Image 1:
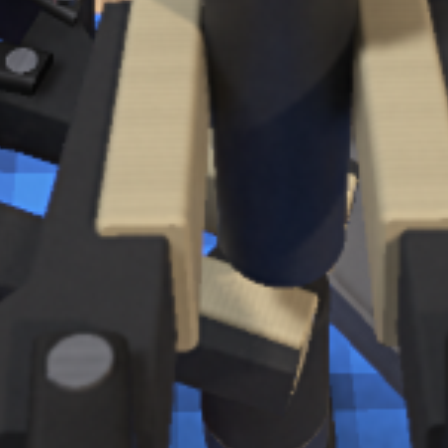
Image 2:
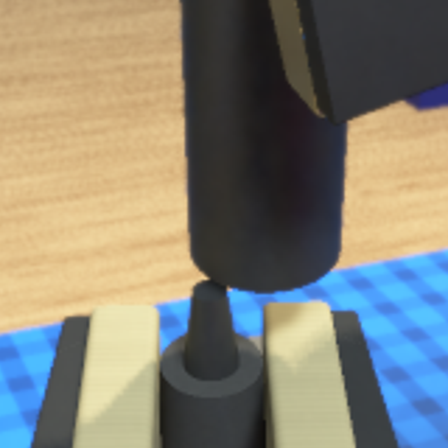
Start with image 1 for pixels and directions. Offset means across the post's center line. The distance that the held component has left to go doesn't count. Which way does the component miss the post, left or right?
right
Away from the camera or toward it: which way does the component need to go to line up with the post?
away
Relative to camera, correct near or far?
Far
